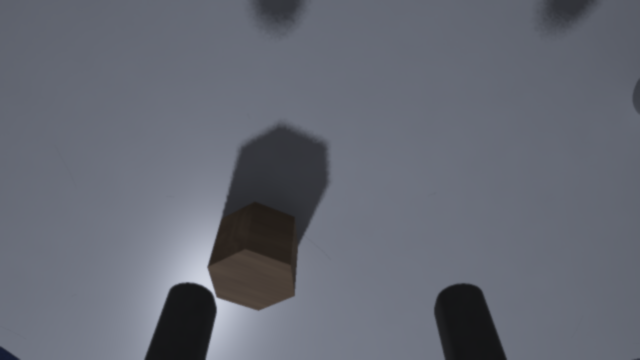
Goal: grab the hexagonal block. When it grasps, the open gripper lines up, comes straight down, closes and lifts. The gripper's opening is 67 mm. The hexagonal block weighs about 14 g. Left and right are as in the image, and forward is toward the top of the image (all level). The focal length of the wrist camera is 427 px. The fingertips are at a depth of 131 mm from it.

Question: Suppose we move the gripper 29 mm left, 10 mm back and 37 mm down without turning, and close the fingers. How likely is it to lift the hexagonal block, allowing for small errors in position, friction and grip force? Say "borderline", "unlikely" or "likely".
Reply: borderline

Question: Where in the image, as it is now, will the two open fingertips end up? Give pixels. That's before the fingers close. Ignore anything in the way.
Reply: (165, 237) and (337, 238)

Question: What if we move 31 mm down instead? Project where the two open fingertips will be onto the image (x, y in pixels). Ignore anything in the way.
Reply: (233, 230) and (417, 231)

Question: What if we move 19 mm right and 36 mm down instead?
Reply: (287, 221) and (466, 221)
